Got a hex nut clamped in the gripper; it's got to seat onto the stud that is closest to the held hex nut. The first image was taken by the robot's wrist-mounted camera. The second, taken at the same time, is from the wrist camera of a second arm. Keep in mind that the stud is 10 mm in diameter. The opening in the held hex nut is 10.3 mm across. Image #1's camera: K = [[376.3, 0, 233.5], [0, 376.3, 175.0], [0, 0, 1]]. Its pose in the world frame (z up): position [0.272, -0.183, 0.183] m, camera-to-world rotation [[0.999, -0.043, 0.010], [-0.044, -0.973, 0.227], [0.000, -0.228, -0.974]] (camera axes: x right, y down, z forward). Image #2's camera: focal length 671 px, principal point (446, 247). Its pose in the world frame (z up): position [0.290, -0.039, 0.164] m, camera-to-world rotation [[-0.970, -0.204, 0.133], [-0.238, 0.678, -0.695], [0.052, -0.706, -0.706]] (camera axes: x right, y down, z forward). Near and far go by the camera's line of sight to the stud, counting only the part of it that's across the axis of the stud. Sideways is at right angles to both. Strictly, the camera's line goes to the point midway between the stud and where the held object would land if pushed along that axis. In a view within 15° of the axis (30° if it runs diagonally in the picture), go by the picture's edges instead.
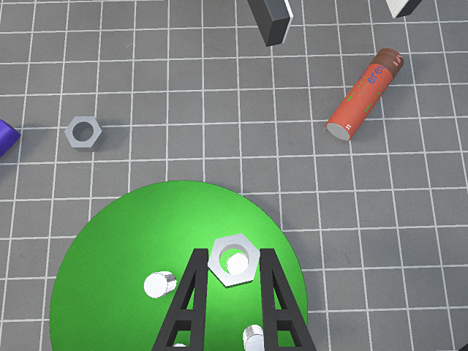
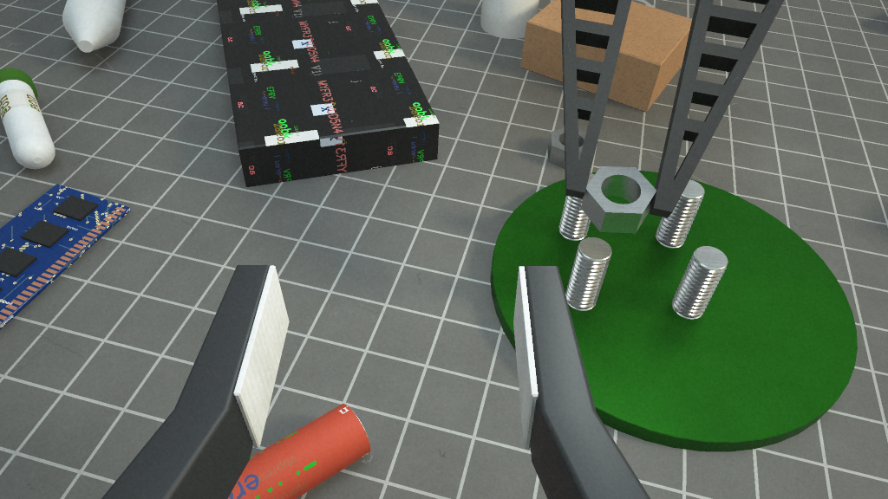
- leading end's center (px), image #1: (233, 263)
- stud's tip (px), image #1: (238, 265)
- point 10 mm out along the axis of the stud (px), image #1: (239, 265)
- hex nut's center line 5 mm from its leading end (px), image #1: (233, 260)
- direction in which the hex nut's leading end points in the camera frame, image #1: [-0.02, 0.38, 0.93]
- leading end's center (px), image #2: (614, 210)
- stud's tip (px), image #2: (595, 248)
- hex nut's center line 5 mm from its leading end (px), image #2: (618, 198)
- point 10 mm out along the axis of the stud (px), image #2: (602, 222)
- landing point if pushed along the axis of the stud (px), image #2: (602, 252)
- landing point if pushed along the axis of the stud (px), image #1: (233, 263)

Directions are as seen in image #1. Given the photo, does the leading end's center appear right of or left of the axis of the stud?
left

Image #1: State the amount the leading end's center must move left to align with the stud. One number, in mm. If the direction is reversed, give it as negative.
-2.0

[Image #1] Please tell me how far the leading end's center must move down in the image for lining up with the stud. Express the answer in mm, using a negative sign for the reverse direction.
1.0

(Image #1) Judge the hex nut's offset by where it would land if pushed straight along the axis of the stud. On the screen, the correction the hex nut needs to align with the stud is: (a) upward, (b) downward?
(b) downward

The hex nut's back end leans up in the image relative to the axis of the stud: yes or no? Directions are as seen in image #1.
yes

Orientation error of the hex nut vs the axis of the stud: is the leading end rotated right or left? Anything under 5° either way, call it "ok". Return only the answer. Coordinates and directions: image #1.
ok

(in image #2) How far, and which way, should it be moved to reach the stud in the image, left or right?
2.1 mm left
